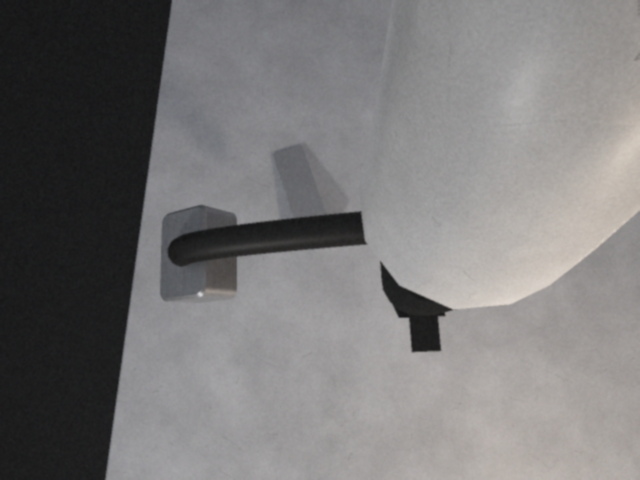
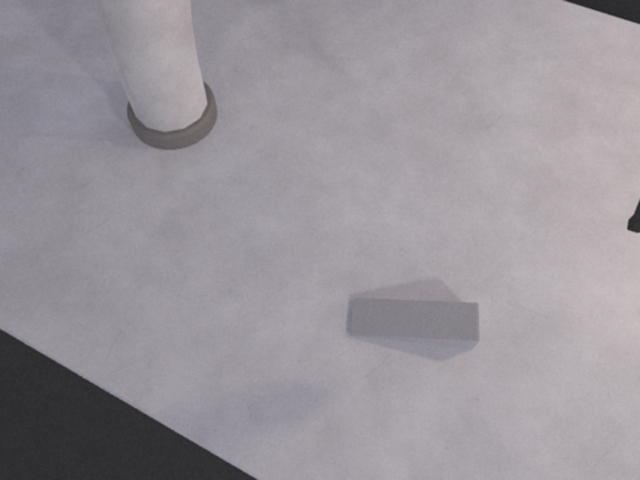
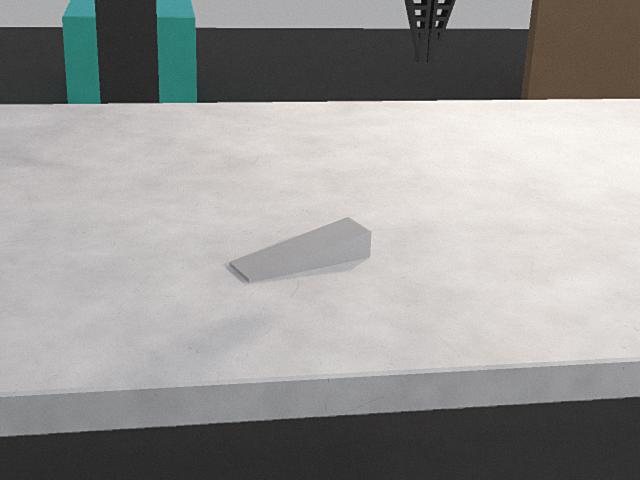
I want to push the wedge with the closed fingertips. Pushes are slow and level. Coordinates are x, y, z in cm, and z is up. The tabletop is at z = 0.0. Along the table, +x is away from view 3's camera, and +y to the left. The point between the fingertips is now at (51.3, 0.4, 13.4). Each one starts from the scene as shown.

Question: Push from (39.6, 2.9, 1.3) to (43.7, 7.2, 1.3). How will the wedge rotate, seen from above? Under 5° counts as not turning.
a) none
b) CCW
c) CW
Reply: b

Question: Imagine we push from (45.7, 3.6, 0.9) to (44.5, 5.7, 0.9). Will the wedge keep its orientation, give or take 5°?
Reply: Yes

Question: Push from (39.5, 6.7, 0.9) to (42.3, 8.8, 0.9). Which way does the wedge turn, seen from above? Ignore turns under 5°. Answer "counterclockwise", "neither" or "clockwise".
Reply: clockwise

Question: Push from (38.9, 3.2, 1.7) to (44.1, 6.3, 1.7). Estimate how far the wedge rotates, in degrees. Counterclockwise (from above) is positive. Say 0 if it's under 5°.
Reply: 19

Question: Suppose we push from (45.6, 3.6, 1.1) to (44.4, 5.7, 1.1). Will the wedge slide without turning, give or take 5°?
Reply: Yes.

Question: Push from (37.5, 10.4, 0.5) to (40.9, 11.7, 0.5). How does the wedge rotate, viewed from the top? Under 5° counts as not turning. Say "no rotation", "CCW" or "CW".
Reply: CW

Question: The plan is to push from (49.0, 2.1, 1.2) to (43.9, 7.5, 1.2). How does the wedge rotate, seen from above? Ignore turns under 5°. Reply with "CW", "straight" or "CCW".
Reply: straight

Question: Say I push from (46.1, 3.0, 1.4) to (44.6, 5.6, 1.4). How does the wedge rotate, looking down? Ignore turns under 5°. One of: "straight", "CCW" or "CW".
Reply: straight

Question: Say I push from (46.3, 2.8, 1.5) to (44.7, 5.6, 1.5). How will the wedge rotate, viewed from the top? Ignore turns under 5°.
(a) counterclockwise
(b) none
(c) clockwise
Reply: b

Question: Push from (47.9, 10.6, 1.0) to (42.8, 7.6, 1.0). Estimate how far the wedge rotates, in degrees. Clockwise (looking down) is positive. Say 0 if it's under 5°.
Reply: 22

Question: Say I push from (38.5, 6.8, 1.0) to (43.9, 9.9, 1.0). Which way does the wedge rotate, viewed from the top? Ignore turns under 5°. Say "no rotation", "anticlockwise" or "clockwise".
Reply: clockwise

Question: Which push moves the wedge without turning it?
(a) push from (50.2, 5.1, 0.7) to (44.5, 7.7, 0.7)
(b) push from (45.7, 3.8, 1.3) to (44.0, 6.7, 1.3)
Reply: (b)
